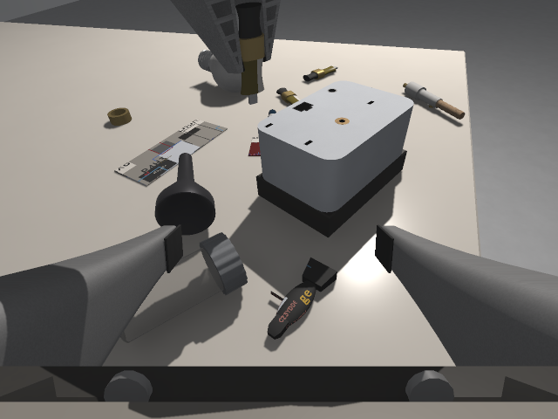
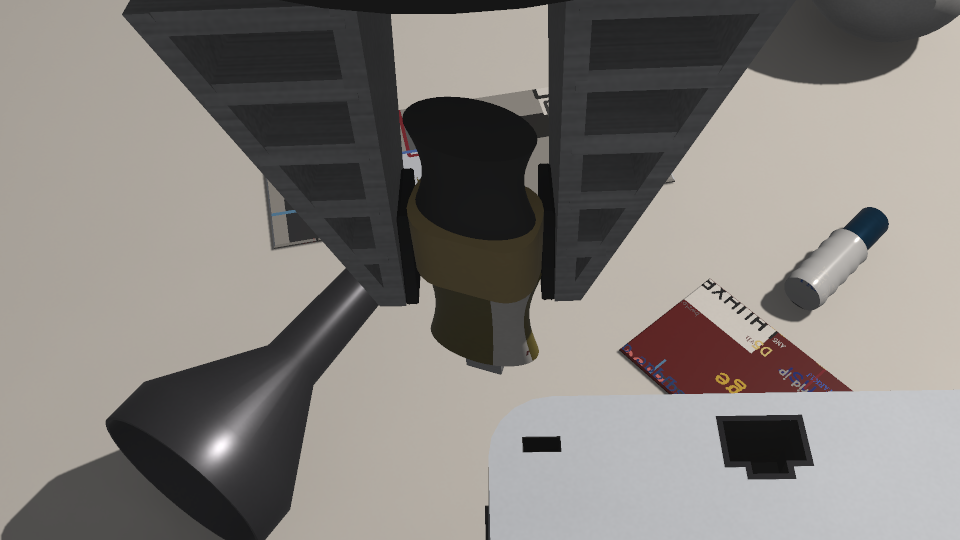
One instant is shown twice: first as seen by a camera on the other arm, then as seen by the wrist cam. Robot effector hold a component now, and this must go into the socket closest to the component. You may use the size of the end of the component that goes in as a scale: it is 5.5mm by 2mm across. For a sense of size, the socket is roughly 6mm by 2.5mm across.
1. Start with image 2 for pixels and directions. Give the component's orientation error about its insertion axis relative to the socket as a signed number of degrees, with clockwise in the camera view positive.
19°
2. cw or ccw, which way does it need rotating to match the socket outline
ccw
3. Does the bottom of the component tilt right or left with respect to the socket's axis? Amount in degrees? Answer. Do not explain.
Right, 1 degree
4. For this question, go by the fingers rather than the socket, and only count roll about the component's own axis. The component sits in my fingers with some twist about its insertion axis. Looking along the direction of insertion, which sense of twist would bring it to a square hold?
Counterclockwise
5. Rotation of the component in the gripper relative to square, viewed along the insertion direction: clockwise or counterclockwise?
Clockwise
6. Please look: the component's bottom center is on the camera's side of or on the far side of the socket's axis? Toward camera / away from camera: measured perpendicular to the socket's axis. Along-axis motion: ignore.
Far side
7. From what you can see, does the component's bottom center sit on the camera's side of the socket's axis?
No
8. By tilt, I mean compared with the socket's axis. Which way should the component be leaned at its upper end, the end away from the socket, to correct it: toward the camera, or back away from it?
Back away from it
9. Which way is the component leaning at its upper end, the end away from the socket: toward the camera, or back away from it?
Toward the camera
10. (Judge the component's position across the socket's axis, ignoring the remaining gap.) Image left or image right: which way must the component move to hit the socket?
Image right
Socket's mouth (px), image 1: (268, 125)
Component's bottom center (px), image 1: (253, 103)
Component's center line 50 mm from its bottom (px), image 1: (249, 18)
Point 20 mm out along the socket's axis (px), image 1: (266, 97)
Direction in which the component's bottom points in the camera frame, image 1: [-0.02, 0.65, 0.76]
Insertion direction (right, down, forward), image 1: [0.05, 0.73, 0.68]
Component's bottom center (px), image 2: (486, 364)
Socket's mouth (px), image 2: (541, 444)
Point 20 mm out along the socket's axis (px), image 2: (547, 379)
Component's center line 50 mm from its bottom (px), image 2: (471, 165)
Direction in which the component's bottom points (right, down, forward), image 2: [0.04, 0.51, 0.86]
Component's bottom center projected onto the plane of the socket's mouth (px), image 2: (486, 424)
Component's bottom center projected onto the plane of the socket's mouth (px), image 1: (255, 128)
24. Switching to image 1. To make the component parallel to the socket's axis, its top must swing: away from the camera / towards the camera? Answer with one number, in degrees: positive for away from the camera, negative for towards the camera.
6
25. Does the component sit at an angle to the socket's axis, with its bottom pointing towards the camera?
No
